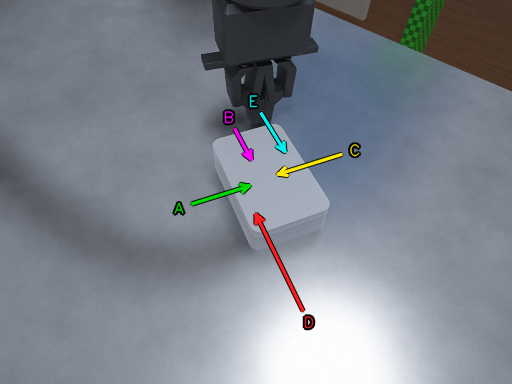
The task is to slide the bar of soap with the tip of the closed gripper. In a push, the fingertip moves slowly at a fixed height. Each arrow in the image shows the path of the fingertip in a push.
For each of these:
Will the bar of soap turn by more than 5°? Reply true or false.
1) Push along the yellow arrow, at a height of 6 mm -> true
